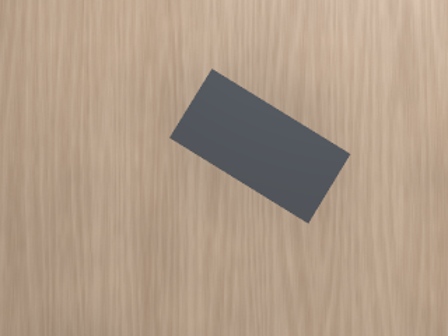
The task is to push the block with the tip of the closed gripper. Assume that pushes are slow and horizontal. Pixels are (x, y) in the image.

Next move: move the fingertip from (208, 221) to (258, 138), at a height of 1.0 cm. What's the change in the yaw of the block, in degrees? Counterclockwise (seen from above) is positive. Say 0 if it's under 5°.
0
